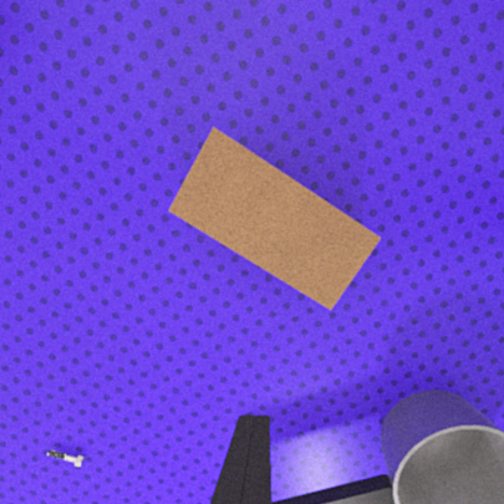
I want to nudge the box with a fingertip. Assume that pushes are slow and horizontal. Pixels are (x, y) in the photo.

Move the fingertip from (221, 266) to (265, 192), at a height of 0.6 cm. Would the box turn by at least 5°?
Yes.

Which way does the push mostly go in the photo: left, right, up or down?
up
